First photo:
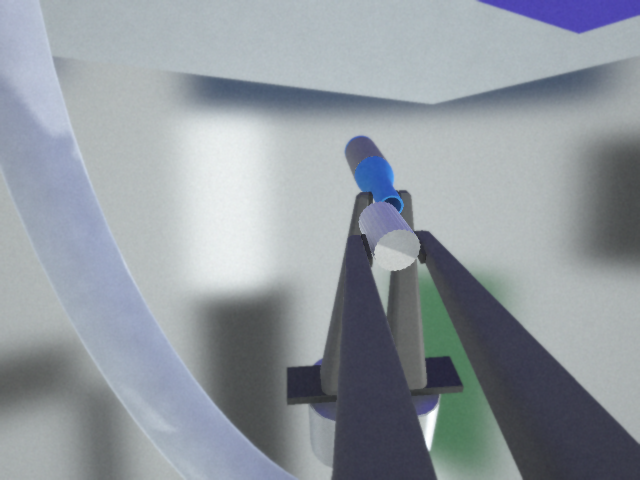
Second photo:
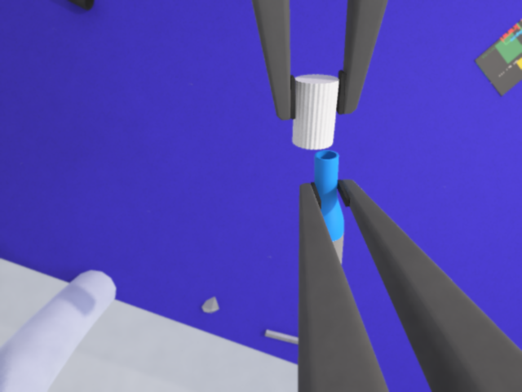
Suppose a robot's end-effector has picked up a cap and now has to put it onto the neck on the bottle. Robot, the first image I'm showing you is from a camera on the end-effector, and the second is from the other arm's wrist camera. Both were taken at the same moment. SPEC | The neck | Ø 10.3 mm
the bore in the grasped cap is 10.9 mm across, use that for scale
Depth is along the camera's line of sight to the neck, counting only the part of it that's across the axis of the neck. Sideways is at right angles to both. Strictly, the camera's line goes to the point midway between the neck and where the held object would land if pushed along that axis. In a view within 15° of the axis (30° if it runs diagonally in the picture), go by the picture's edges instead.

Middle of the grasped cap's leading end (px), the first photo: x=378, y=220
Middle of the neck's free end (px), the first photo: x=391, y=206
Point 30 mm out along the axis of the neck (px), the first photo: x=410, y=241
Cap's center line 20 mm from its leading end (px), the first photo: x=393, y=244
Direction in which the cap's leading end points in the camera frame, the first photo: [-0.13, -0.46, 0.88]
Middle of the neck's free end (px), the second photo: x=326, y=155
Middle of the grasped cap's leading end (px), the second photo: x=312, y=141
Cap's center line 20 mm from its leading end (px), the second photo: x=315, y=92
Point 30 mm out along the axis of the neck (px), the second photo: x=328, y=83
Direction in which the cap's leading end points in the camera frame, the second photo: [0.01, 0.85, 0.52]
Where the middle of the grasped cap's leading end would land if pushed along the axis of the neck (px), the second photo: x=312, y=158
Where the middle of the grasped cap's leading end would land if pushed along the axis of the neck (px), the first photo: x=375, y=212
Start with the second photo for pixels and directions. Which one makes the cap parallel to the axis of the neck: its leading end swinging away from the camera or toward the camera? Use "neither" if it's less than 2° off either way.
neither
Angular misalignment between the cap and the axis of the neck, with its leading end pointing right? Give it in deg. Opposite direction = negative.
-3
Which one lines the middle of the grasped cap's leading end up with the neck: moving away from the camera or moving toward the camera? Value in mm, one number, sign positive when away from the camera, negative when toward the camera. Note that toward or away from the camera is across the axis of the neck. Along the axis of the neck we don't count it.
3.6
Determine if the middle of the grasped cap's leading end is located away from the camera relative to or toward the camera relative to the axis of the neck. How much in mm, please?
Toward, 3.6 mm
